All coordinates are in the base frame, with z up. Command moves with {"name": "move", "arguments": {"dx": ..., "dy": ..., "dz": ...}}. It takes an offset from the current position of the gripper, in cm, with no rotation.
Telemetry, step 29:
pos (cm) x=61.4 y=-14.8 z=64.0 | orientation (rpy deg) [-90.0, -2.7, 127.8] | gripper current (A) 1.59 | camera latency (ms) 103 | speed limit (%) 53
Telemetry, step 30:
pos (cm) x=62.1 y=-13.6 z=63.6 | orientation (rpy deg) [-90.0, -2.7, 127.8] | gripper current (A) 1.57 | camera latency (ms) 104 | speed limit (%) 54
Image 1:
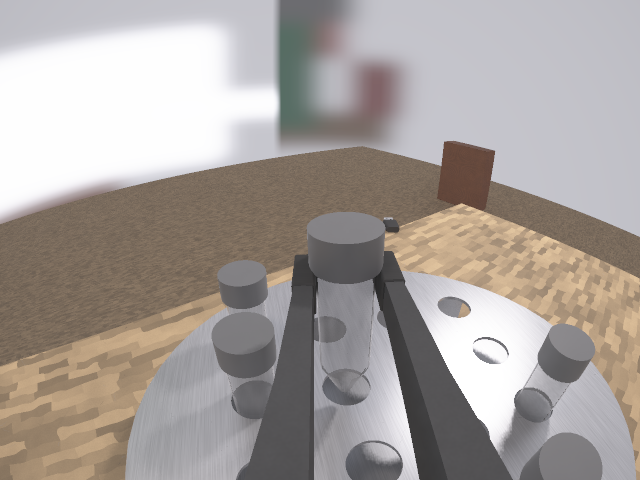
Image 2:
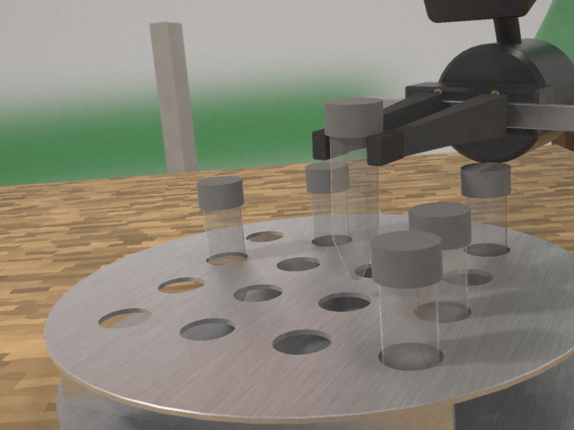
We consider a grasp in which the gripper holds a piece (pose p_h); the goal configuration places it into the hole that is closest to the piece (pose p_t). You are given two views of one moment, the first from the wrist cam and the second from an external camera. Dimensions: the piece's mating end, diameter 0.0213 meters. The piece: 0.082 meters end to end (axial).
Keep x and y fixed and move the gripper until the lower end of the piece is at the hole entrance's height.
{"name": "move", "arguments": {"dx": 0.0, "dy": 0.0, "dz": -0.9}}
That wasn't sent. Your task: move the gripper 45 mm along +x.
{"name": "move", "arguments": {"dx": 4.5, "dy": 0.0, "dz": 0.0}}
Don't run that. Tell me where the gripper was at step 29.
x=61.4 y=-14.8 z=64.0
